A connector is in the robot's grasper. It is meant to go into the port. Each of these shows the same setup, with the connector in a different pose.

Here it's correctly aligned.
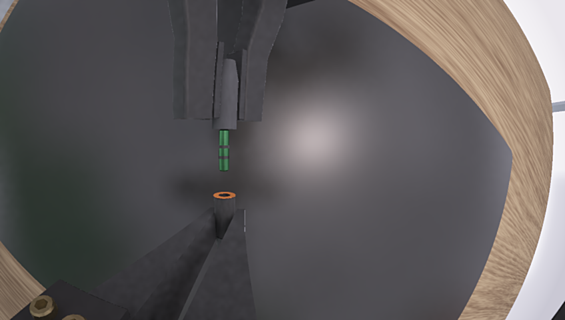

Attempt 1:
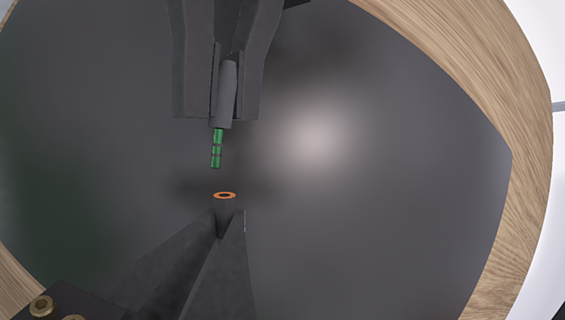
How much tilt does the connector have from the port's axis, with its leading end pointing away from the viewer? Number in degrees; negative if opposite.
-1
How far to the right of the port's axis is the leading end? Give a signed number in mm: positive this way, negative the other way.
-3.0
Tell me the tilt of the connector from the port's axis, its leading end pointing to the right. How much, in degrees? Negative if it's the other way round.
-5
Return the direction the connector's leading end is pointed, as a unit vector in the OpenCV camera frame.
[-0.12, 0.99, 0.09]

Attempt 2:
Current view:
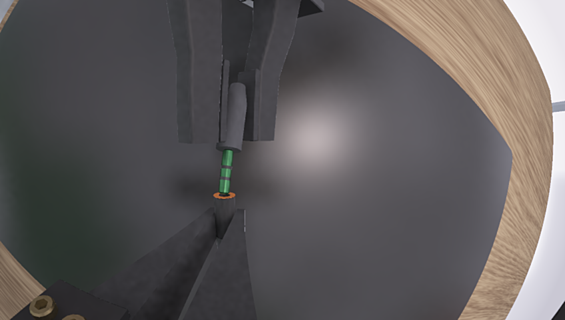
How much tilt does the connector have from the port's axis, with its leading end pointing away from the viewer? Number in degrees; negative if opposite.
-19
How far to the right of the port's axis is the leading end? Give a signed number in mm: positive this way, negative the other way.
-0.2
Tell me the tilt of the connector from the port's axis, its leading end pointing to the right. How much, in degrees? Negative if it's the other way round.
-7
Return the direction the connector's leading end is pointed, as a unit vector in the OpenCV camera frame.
[-0.06, 0.97, -0.22]

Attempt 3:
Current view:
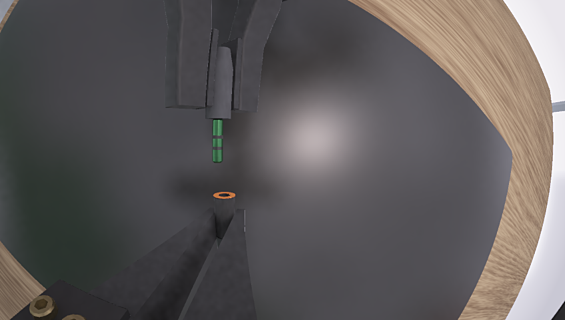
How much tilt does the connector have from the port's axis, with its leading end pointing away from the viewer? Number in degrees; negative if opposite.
0
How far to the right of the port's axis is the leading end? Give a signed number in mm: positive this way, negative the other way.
-2.1
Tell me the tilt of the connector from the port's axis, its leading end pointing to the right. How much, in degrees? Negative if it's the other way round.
0
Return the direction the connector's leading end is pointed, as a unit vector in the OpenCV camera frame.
[-0.03, 0.99, 0.13]

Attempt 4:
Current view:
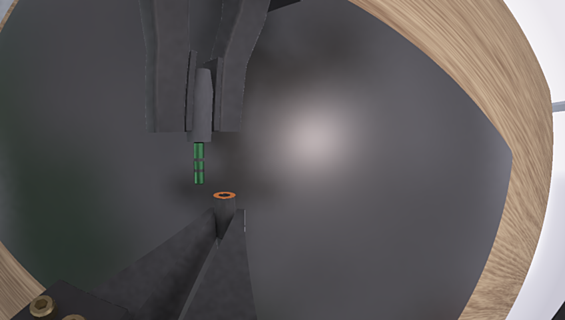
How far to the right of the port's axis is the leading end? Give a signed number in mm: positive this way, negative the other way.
-8.4
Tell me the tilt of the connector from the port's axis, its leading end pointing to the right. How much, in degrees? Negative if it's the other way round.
0
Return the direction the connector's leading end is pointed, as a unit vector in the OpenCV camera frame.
[-0.04, 0.99, 0.13]

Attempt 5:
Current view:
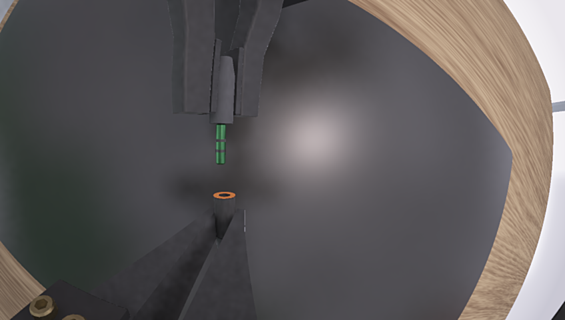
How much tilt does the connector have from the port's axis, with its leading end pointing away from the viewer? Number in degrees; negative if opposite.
0
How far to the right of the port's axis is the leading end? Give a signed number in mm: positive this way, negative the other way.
-1.1
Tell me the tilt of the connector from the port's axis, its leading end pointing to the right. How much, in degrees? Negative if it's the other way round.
0
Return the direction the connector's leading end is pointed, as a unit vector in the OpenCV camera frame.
[-0.03, 0.99, 0.13]
